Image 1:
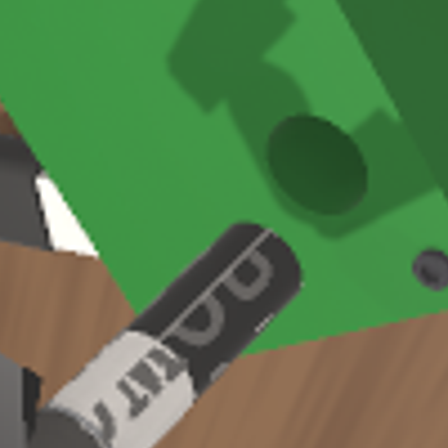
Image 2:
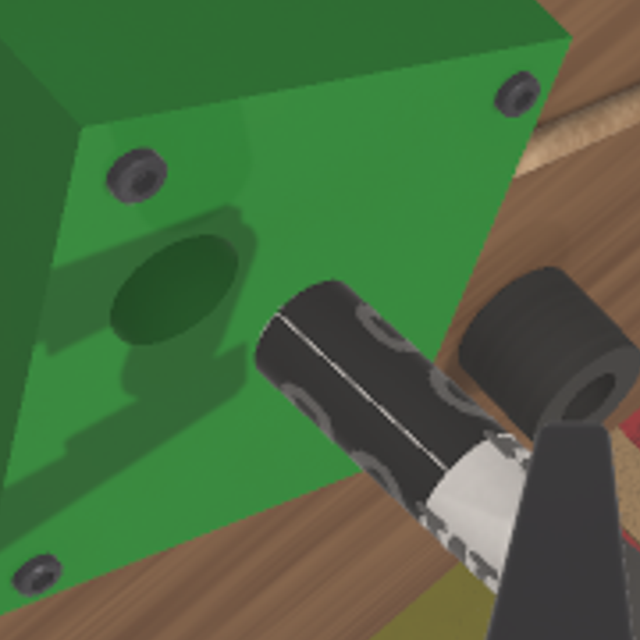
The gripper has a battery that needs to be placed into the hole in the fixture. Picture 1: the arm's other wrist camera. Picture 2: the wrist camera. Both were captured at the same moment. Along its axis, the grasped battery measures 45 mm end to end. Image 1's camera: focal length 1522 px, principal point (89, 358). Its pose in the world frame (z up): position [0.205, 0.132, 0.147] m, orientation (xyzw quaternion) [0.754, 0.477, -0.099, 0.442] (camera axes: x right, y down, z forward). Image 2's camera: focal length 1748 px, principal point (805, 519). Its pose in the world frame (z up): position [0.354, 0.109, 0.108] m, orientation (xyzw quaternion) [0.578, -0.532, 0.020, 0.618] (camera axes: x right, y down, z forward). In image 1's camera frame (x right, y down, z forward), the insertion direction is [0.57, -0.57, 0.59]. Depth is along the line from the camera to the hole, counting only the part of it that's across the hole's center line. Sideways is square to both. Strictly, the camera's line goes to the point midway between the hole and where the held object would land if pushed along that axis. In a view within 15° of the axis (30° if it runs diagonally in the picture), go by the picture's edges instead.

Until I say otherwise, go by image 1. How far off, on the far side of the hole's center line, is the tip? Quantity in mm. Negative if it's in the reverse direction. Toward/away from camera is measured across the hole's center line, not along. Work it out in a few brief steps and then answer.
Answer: Image 1: tip at (263, 260), hole at (316, 165)
Image 2: tip at (300, 325), hole at (175, 291)
Let g be the gap along the axis, d the offset away from image 1's camera, and s the offset to the right in image 1
s ≈ 3.0 mm
In image 1 it looks 11.2 mm out along the axis: 0.68 g + 0.73 d - 0.01 s = 11.2
In image 2 it looks 5.9 mm across the axis (right is positive): 0.96 d + 0.29 s = 5.9
Solving: g = 10.9 mm, d = 5.2 mm
Final answer: 5.2
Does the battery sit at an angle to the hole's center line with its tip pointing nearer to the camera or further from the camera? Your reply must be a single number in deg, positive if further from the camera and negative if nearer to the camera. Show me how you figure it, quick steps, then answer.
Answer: Tip at (263, 260)
30 mm back along its center line: (95, 430)
If it were straight, that would be at (108, 424)
The difference has a component of 14.9 px further from the camera
At about 5.8 px/mm, that's 14.9 / 5.8 = 2.6 mm
Its rear end leans asin(2.6 / 30) = 5° that way, so its tip points nearer to the camera
Final answer: -5
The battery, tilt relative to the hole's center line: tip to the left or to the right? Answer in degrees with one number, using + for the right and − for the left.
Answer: 1
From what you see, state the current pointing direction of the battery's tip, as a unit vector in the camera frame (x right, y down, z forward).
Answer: [0.61, -0.59, 0.52]
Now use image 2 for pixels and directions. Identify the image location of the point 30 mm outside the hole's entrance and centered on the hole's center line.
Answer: (391, 531)
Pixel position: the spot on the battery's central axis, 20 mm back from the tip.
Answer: (464, 477)
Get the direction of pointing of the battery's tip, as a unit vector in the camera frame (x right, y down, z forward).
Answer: [-0.74, -0.65, 0.18]
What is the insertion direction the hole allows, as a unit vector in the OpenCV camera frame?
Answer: [-0.68, -0.69, 0.23]
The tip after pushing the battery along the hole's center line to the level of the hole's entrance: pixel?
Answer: (223, 241)
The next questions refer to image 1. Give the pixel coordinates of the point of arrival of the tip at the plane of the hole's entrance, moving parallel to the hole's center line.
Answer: (311, 208)
